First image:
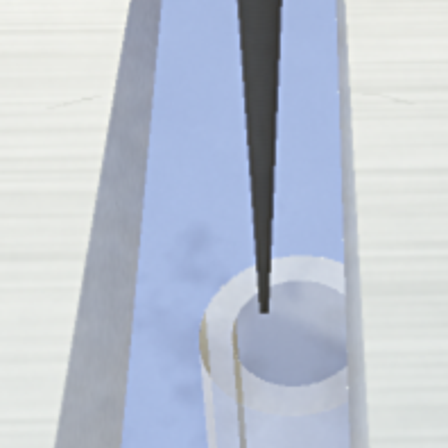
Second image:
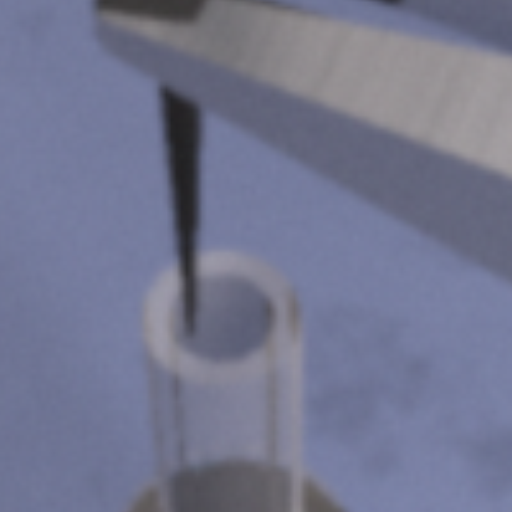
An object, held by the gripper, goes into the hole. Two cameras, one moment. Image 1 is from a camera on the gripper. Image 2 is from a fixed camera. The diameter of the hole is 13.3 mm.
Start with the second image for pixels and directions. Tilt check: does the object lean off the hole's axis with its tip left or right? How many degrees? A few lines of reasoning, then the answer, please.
Tip at (190, 331)
30 mm back along its center line: (184, 182)
If it were straight, that would be at (181, 189)
The difference has a component of 4.1 px right
At about 8.61 px/mm, that's 4.1 / 8.61 = 0.5 mm
Its upper end leans asin(0.5 / 30) = 1° that way, so its tip points left
=> 1 deg left

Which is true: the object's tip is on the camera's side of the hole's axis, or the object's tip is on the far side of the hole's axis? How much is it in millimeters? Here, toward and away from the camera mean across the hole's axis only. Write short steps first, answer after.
The second image: tip at (190, 331), hole at (221, 317)
The first image: tip at (264, 310), hole at (296, 331)
Let g be the gap along the axis, d the offset away from the second image's camera, and s the offset to the right in the second image
s ≈ -3.9 mm
In the second image it looks -1.5 mm out along the axis: 0.55 g + 0.84 d + 0.01 s = -1.5
In the first image it looks -3.2 mm across the axis (right is positive): 0.92 d + 0.39 s = -3.2
Solving: g = 0.1 mm, d = -1.8 mm
=> 1.8 mm to the camera's side

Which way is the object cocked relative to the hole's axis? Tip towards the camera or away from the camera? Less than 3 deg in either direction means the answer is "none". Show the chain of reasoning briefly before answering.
Tip at (190, 331)
30 mm back along its center line: (184, 182)
If it were straight, that would be at (181, 189)
The difference has a component of 6.8 px away from the camera
At about 7.09 px/mm, that's 6.8 / 7.09 = 1.0 mm
Its upper end leans asin(1.0 / 30) = 2° that way, so its tip points towards the camera
=> none

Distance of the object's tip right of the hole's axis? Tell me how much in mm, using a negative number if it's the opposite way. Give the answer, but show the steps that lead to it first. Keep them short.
Tip at (190, 331), hole at (221, 317)
Gap along the axis ≈ 0.2 mm
Pushed straight in, it lands at (191, 332)
Its miss has a component of 31.1 px left
Scale that way ≈ 7.96 px/mm
Offset = 31.1 / 7.96 = 3.9 mm
=> -3.9
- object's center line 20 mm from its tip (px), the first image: (262, 160)
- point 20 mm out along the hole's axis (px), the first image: (288, 181)
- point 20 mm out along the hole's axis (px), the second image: (216, 224)
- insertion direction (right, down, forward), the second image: [0.03, 0.43, 0.90]
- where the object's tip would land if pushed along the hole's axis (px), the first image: (264, 311)
